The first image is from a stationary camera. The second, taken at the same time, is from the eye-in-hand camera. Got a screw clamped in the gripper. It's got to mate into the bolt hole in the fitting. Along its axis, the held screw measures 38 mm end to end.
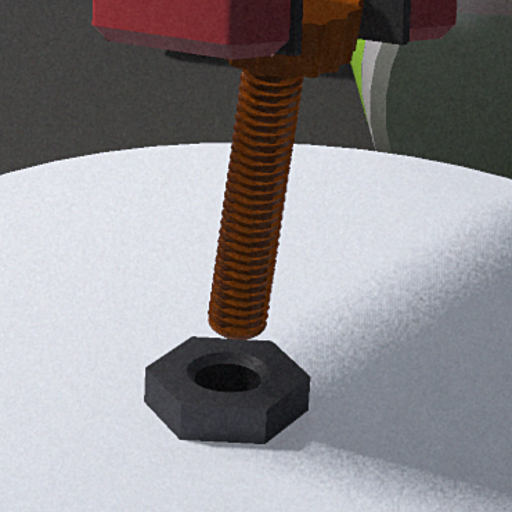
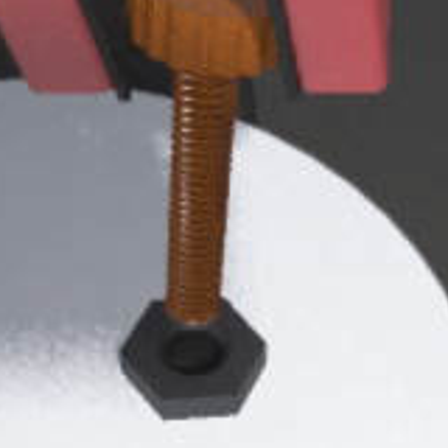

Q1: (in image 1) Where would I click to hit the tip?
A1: x=236, y=323
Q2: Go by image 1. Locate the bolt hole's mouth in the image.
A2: x=228, y=371
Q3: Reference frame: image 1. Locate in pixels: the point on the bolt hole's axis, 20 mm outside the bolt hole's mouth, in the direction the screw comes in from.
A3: x=238, y=190
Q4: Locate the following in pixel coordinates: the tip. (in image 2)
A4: x=192, y=307
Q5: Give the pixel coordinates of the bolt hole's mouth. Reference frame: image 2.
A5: x=193, y=346
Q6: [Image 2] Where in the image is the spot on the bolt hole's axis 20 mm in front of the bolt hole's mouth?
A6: x=184, y=221
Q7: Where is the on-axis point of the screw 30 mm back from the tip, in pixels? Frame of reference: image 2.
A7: x=207, y=60
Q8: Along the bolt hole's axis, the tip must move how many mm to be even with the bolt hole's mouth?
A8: 5.8 mm
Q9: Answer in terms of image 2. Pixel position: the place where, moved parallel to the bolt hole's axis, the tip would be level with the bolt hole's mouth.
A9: x=194, y=341
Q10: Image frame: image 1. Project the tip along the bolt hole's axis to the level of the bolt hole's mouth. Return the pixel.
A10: x=233, y=375
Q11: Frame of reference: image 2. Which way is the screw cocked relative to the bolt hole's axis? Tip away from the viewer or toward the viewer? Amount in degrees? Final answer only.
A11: Toward, 9°
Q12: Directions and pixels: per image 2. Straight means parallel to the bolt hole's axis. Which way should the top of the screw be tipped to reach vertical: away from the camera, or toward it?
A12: toward
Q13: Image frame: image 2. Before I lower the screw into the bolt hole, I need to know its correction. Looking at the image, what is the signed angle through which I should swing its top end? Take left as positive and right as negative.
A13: 6°
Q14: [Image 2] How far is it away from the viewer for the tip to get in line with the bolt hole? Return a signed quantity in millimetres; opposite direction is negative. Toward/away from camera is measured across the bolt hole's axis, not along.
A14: -0.8
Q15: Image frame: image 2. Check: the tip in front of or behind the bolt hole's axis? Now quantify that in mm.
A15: Behind, 0.8 mm
